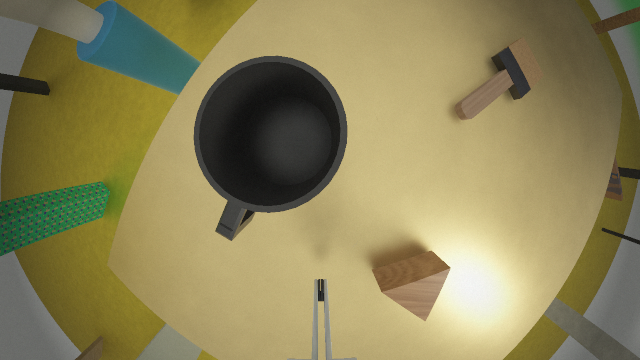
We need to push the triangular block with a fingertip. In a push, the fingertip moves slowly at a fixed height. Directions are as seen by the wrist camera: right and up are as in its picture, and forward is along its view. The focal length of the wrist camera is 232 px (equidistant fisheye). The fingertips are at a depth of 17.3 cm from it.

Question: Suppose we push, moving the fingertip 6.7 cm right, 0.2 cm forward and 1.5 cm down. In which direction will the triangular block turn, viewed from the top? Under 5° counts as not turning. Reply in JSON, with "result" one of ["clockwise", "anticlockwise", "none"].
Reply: {"result": "clockwise"}
